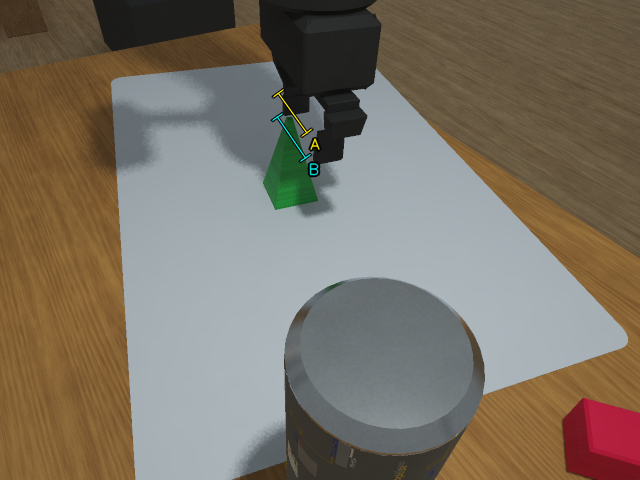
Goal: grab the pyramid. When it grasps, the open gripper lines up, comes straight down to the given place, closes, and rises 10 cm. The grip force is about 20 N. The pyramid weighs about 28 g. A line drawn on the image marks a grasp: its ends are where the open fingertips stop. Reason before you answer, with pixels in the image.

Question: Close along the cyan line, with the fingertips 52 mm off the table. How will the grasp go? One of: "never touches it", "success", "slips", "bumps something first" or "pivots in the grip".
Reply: Open fingertips: (277, 117) and (305, 157)
Way in: clear.
The fingers overlap it by 14 mm from their tips.
Width at the pads: 10 mm
Once gripped, the pads press on it about 15° from head-on.
Weight: about 28 g
Center of mass: (289, 173), 0 mm horizontally from the middle of where it's gripped
The pads can hold that.
Answer: success
